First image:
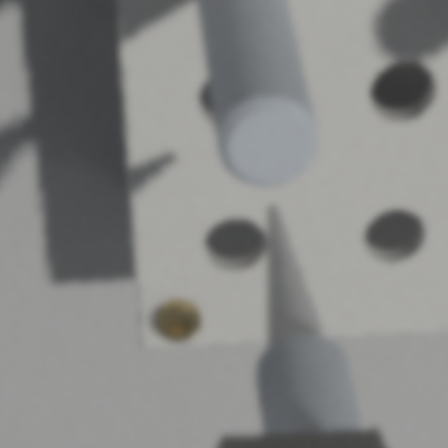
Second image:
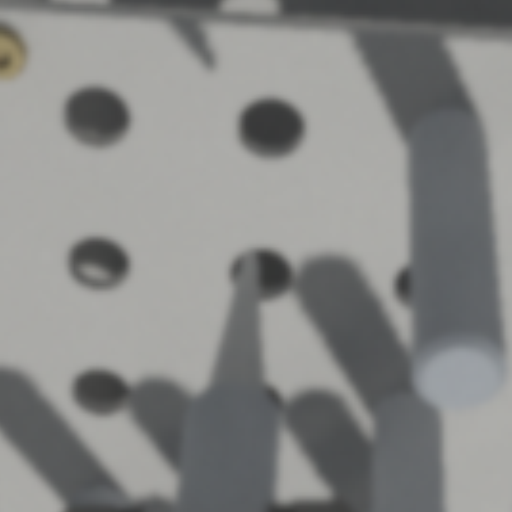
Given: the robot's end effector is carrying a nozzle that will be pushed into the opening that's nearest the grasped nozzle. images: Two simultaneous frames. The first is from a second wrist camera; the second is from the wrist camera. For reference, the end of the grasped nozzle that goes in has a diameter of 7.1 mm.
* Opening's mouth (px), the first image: (232, 99)
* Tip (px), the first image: (272, 209)
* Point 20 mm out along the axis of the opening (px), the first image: (246, 184)
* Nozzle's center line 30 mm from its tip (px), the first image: (301, 366)
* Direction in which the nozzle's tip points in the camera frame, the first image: [-0.11, -0.69, 0.72]
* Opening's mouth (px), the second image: (271, 128)
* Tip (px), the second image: (250, 253)
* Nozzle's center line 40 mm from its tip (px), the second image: (228, 478)
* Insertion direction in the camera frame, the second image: [0.08, -0.68, 0.72]
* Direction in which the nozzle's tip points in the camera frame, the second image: [0.08, -0.68, 0.72]
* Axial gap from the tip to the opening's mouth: 23.8 mm
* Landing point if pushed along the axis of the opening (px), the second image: (260, 148)
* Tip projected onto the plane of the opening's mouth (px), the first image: (254, 106)
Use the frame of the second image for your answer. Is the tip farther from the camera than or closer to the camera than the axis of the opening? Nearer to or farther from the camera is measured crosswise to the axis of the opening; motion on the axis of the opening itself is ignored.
Farther
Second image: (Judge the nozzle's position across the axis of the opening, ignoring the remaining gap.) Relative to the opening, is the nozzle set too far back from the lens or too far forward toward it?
Too far back from the lens, 2.9 mm.
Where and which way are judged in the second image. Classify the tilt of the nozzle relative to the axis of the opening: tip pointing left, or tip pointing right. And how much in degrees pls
0°
